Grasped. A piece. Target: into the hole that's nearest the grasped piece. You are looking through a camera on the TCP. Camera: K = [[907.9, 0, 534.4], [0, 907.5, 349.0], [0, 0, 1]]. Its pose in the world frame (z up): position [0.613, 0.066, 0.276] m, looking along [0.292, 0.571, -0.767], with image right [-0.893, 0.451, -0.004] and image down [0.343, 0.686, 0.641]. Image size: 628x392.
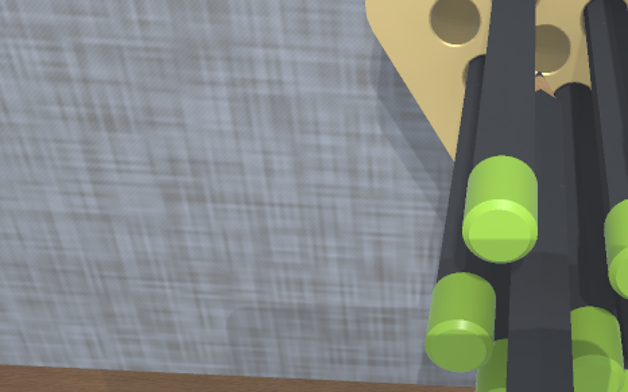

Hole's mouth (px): (545, 50)
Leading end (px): (539, 73)
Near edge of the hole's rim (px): (545, 25)
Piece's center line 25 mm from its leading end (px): (539, 122)
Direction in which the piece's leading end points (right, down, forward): [0.00, -0.64, 0.77]
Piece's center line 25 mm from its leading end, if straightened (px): (539, 122)

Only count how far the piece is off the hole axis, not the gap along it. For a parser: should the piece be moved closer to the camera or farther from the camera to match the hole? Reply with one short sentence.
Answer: It should be moved closer to the camera.

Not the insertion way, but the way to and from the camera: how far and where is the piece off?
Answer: 2.4 mm too far from the camera

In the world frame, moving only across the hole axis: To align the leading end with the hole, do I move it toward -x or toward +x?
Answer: -x

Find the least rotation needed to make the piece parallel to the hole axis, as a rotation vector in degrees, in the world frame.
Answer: [0, 0, 0]

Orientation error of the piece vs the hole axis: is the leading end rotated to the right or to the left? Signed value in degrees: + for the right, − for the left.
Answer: 0

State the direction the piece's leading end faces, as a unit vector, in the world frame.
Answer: [0.00, 0.00, -1.00]

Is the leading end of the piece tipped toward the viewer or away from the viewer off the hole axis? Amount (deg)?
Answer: 0°

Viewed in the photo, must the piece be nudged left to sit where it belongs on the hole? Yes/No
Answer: No
